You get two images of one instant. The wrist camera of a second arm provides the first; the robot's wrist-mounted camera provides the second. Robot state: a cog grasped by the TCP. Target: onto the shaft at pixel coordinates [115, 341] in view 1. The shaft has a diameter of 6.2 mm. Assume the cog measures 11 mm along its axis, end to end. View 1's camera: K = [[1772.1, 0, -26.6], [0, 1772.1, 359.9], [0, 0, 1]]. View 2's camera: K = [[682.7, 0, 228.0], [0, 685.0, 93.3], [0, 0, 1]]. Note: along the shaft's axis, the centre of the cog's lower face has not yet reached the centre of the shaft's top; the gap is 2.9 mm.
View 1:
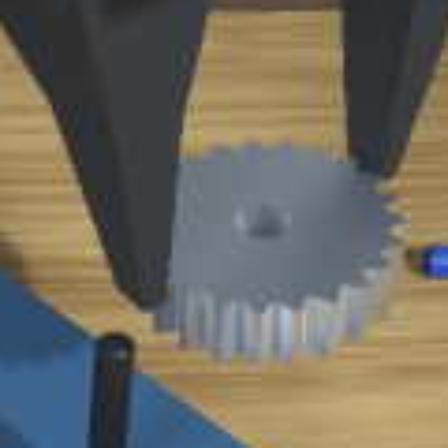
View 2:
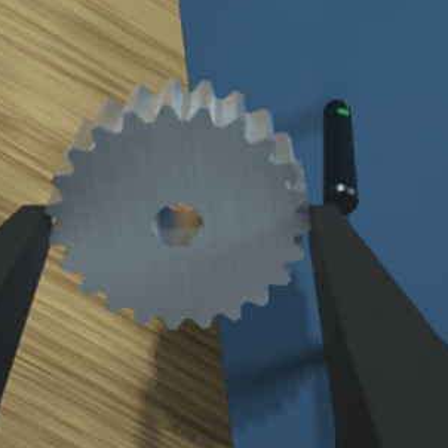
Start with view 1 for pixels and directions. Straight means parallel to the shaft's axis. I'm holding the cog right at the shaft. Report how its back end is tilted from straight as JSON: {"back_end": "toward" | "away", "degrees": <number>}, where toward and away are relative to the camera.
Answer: {"back_end": "toward", "degrees": 5}
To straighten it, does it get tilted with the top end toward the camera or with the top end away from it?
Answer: Top away
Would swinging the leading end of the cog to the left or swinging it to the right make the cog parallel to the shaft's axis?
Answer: left
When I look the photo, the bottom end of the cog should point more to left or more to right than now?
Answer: left
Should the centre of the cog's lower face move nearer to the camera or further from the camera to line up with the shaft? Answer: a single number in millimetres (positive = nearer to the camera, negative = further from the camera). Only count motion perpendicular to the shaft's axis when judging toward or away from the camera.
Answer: +17.7
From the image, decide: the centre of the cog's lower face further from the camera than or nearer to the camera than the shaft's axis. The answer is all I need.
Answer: further
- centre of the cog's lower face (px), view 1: (262, 273)
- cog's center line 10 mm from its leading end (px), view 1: (264, 224)
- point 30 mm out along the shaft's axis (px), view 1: (129, 175)
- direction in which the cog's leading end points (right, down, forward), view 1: [0.09, 0.73, 0.68]
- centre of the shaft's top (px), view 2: (340, 202)
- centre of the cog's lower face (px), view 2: (182, 191)
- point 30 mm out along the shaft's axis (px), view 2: (345, 322)
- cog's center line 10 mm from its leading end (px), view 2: (178, 224)
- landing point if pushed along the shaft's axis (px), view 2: (185, 183)
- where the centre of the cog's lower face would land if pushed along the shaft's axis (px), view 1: (260, 288)
